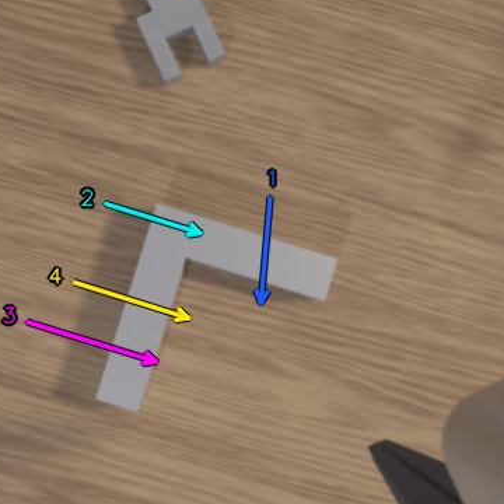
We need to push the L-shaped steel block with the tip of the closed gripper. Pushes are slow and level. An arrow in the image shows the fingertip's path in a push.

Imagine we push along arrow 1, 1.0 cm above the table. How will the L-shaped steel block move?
It slides, and turns clockwise by about 25° (seen from above).
